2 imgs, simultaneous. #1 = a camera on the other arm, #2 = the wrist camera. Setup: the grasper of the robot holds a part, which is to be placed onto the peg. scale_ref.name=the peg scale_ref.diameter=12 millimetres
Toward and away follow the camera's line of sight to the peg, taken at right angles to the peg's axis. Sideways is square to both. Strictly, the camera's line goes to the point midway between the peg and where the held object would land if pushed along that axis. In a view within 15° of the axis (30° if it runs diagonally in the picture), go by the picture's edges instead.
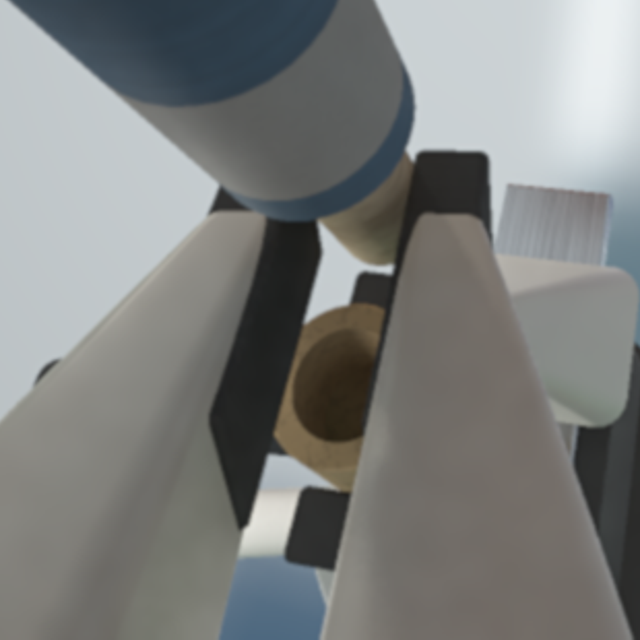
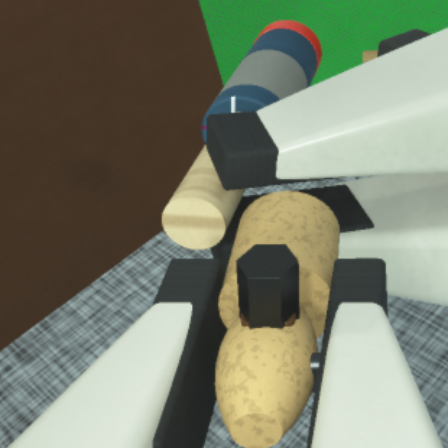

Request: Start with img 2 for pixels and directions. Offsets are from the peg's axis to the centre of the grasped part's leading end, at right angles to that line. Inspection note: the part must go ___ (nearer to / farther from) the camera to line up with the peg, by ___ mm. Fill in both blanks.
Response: Farther from, 8.8 mm

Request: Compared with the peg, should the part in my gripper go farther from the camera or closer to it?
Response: It should go farther from the camera.

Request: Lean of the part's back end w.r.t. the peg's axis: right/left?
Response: right

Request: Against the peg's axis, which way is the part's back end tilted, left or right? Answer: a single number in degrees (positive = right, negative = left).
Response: 6

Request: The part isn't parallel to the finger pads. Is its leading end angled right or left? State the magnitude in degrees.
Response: left, 4 degrees

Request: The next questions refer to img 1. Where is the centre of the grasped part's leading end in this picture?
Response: [345, 383]

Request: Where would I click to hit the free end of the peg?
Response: [386, 216]

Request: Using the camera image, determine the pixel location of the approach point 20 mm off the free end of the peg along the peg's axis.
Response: [413, 253]

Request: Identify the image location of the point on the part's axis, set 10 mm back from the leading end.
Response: [362, 402]

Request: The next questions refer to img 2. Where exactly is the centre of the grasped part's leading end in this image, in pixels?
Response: [289, 232]

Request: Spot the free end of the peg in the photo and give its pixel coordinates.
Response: [193, 223]

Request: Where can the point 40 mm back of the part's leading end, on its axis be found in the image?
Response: [259, 411]

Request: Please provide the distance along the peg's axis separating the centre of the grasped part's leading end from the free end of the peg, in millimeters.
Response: 3.1 mm

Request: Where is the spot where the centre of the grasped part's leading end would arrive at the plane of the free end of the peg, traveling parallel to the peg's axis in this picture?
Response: [293, 222]

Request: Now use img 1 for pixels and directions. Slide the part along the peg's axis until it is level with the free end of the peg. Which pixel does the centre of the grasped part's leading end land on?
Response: [339, 380]
